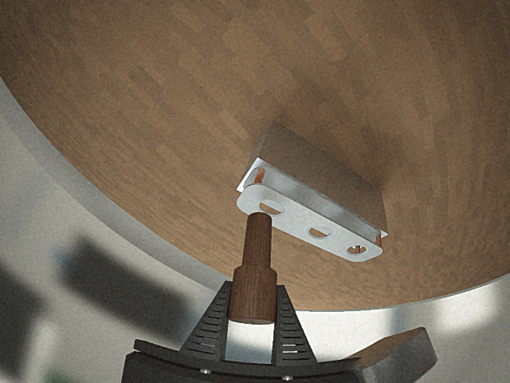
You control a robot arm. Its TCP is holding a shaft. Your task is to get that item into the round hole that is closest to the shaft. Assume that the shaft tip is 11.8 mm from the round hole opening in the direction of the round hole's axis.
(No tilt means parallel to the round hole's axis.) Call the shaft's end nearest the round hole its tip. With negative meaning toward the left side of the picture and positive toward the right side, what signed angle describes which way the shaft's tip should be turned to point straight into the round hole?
+10°
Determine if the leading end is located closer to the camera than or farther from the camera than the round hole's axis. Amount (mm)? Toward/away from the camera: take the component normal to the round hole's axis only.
closer, 0.7 mm
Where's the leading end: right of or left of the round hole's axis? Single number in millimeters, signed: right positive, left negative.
-5.3
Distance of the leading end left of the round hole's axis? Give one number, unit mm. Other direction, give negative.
5.3
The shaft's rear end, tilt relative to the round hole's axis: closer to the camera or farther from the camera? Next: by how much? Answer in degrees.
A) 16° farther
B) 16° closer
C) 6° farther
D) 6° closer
D
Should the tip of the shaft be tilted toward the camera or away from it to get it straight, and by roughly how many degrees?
Toward the camera, 6°
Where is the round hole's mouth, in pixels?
[270, 208]
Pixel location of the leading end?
[259, 219]
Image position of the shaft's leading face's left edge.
[247, 218]
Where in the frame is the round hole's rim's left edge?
[259, 205]
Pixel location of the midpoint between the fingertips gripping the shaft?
[254, 284]
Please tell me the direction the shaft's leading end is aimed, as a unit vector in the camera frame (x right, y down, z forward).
[0.07, -0.71, 0.70]
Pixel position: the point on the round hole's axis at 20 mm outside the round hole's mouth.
[264, 232]
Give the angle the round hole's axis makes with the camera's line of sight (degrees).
55°
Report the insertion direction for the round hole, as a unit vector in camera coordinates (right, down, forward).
[0.25, -0.74, 0.63]
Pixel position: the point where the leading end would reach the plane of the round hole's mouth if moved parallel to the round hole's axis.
[263, 206]
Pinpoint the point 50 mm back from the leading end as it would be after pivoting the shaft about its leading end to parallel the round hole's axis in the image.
[238, 291]
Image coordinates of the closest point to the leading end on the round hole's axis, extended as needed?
[267, 222]
